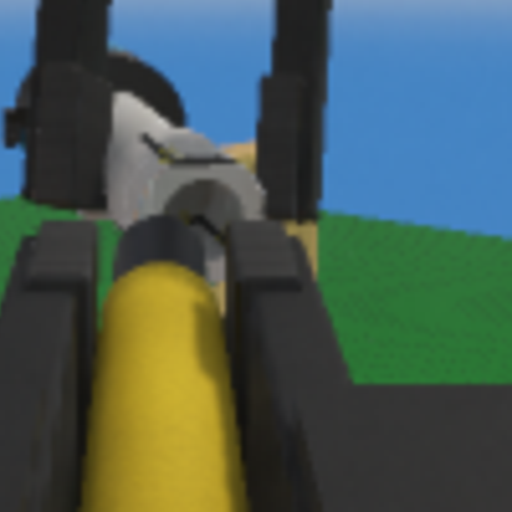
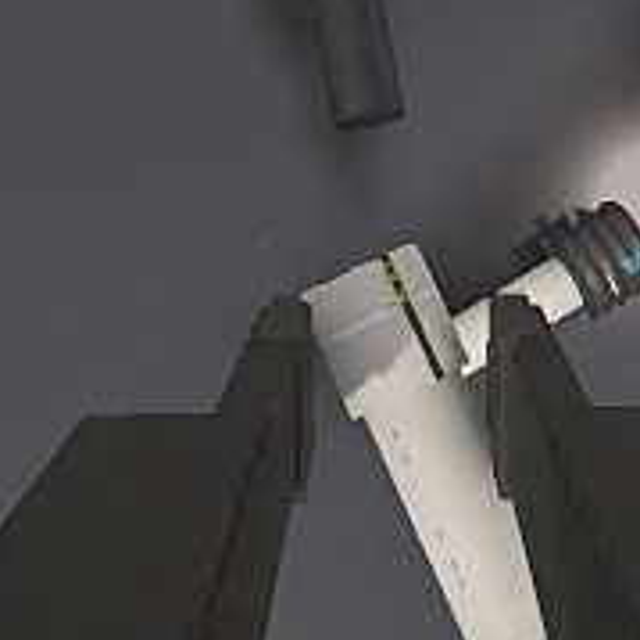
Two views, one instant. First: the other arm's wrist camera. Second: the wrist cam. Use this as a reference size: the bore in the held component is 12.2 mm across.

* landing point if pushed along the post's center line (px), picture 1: [208, 267]
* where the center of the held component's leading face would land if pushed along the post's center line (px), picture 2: [330, 129]
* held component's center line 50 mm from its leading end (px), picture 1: [123, 146]
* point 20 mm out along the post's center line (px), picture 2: [395, 249]
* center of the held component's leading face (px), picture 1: [202, 221]
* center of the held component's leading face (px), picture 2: [357, 271]
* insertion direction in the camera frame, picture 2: [-0.21, -0.97, 0.15]
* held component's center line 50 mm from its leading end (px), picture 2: [502, 586]

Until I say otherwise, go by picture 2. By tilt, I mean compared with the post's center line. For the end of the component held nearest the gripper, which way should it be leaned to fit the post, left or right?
left

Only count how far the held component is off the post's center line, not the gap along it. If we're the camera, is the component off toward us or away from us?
away from us

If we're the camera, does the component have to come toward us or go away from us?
toward us

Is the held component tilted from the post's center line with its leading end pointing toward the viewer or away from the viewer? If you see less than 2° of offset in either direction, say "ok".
ok
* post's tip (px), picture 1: [159, 258]
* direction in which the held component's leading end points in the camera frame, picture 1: [0.30, 0.15, -0.94]
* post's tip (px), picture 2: [369, 120]
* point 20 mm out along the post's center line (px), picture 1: [158, 216]

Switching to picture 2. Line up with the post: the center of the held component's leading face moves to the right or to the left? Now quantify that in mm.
right, 6 mm

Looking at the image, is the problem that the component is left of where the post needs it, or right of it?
It's left of it.

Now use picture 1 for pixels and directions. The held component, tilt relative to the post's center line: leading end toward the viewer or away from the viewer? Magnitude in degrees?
away, 1.1°

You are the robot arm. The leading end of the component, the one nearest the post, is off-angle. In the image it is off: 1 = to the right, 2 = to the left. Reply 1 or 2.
1

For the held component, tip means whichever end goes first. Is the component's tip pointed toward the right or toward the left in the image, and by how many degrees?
Toward the right, 13.6°
